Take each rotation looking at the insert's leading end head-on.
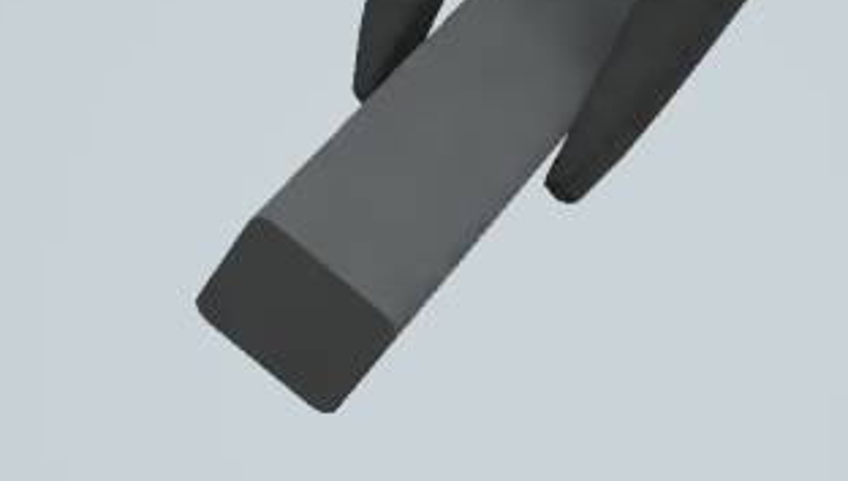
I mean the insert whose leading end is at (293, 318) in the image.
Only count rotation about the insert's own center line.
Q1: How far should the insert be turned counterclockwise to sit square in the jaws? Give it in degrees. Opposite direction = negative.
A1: 21

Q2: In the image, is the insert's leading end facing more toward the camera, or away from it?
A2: toward

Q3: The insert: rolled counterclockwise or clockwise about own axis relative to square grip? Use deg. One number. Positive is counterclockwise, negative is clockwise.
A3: -21
